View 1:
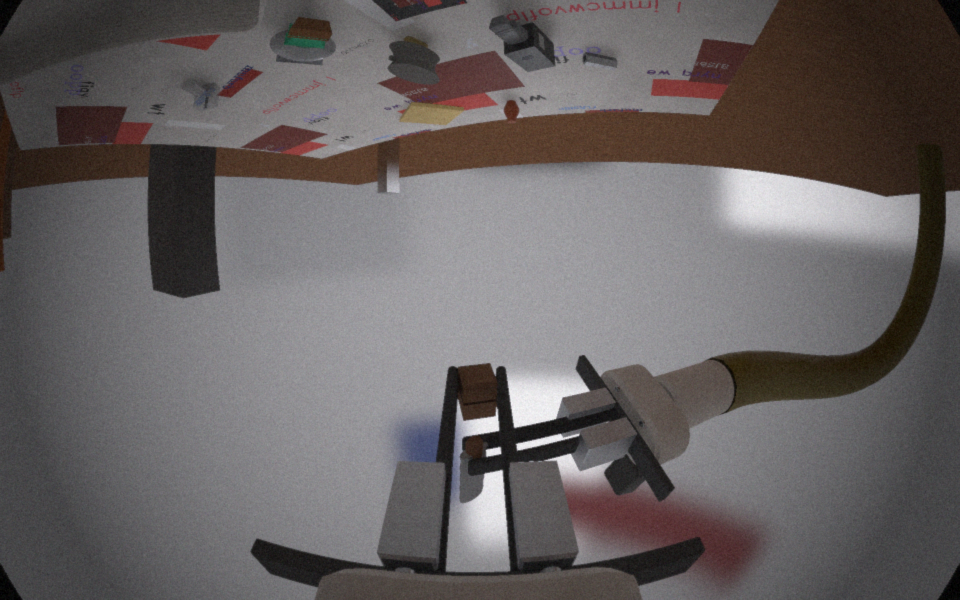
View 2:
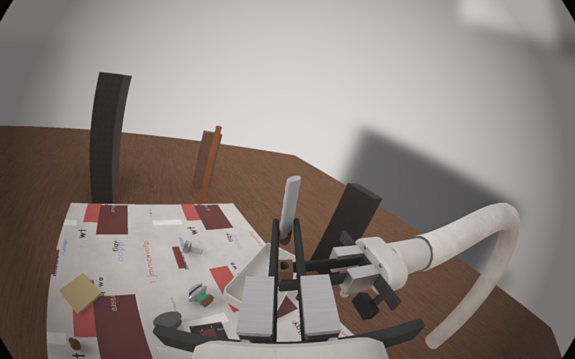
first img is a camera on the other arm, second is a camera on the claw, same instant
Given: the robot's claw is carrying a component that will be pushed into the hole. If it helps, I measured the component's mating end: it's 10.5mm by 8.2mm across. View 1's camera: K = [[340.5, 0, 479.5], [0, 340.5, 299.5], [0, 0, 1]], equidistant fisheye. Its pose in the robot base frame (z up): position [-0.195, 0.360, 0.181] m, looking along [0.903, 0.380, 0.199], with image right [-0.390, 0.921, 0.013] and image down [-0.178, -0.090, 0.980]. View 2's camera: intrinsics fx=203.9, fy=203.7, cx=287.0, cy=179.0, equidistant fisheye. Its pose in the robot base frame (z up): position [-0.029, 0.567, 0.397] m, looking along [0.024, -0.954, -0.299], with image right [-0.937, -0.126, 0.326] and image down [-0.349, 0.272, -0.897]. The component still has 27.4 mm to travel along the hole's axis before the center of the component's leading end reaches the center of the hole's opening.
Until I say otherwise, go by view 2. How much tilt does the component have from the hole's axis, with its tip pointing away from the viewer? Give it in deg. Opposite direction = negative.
-3
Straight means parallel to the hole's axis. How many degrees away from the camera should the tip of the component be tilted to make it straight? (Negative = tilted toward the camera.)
3°
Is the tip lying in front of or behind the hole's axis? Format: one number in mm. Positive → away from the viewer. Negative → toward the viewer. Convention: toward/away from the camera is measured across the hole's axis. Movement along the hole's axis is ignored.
0
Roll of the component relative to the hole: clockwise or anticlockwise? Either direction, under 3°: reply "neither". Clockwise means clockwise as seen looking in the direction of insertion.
clockwise
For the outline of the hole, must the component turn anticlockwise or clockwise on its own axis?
anticlockwise
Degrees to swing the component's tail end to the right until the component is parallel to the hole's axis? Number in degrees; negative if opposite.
-7
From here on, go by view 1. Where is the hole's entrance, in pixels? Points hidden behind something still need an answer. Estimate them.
(476, 406)
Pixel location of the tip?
(474, 438)
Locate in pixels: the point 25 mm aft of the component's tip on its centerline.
(473, 465)
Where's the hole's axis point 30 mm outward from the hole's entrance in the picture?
(474, 440)
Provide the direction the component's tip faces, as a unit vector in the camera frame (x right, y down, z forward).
[0.05, -0.93, -0.37]
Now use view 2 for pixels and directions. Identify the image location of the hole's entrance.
(283, 265)
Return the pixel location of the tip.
(283, 243)
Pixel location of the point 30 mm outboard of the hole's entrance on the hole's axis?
(283, 240)
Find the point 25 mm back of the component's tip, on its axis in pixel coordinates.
(287, 218)
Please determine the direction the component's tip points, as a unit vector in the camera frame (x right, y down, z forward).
[-0.14, 0.94, 0.30]
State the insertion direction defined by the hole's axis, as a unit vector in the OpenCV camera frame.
[-0.01, 0.94, 0.35]
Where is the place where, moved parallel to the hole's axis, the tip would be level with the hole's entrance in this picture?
(283, 265)
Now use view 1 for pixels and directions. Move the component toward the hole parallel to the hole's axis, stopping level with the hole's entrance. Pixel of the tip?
(476, 406)
